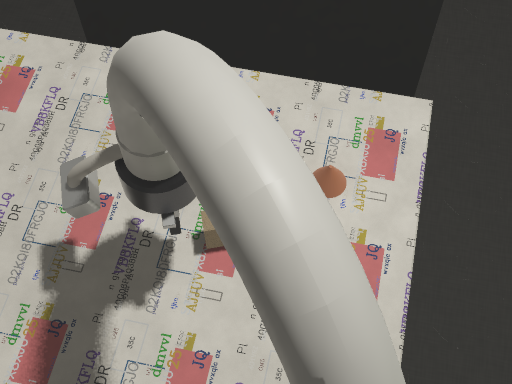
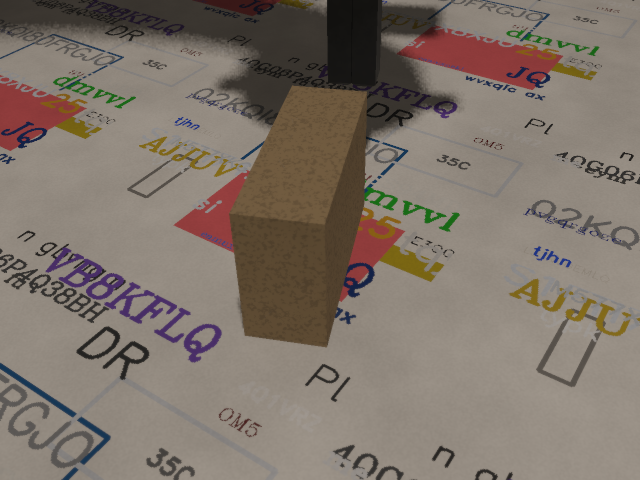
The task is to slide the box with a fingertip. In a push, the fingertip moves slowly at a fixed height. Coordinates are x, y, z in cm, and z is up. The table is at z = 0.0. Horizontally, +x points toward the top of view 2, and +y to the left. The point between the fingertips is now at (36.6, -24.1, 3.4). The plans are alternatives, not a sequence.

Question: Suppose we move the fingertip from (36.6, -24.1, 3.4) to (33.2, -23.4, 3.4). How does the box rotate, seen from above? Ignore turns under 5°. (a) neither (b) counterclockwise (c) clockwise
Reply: a

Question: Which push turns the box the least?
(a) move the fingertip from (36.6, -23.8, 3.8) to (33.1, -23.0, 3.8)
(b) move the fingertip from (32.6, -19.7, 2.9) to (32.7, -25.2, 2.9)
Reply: (a)

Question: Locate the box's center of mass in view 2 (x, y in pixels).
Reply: (308, 208)

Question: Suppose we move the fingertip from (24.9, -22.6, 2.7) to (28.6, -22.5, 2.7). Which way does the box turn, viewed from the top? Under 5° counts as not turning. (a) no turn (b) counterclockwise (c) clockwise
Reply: a

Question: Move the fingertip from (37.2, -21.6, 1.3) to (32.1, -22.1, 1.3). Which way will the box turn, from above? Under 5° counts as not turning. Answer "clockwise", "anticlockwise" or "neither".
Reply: neither

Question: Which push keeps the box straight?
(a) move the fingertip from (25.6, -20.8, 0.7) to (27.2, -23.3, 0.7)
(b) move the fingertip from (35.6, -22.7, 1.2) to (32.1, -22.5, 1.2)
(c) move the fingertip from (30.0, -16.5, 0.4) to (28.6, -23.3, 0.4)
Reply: (b)

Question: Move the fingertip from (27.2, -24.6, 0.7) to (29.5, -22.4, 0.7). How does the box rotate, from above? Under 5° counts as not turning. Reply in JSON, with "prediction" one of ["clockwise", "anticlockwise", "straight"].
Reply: {"prediction": "clockwise"}

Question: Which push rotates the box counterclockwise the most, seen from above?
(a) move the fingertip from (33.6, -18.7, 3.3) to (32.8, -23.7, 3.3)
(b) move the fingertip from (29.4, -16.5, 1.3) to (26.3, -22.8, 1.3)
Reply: (b)

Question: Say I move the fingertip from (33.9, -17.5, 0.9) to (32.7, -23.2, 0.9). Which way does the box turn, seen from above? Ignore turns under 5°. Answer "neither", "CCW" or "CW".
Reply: CW

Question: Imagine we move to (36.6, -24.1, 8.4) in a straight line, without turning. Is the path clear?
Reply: Yes
